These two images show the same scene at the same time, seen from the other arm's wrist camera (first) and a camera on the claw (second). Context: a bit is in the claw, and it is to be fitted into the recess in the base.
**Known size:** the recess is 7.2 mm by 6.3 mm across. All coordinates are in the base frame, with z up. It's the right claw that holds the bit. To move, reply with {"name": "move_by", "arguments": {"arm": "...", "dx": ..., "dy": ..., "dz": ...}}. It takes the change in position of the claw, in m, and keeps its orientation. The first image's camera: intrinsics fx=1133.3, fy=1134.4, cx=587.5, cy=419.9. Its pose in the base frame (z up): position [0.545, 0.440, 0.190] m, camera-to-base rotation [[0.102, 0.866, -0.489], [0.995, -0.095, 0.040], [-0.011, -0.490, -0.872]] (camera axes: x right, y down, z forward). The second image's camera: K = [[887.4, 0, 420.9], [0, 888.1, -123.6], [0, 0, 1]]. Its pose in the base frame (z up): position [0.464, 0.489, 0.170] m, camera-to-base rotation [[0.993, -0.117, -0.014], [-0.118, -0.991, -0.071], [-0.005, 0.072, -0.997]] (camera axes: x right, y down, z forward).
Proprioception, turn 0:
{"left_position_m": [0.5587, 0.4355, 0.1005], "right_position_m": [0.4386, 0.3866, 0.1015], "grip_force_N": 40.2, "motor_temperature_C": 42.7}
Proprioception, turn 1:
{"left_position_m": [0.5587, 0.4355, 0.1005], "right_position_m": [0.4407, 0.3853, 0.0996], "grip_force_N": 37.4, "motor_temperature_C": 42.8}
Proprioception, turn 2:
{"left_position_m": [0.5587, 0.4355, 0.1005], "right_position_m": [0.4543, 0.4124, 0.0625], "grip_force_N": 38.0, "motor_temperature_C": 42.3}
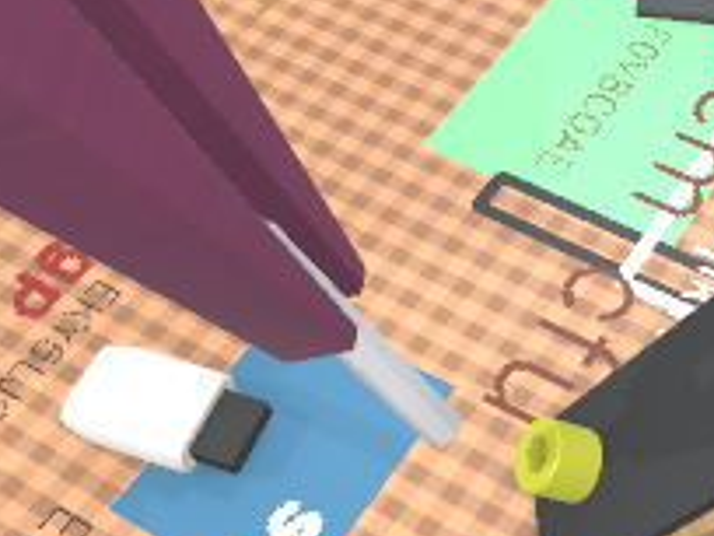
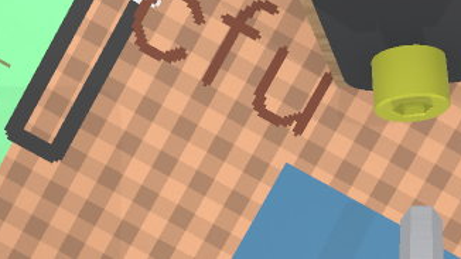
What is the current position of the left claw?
[0.5587, 0.4355, 0.1005]
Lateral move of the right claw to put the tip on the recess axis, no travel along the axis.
{"name": "move_by", "arguments": {"arm": "right", "dx": 0.0001, "dy": -0.0001, "dz": -0.0001}}
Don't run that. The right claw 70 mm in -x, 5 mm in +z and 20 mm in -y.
{"name": "move_by", "arguments": {"arm": "right", "dx": -0.0700, "dy": -0.0200, "dz": 0.0050}}
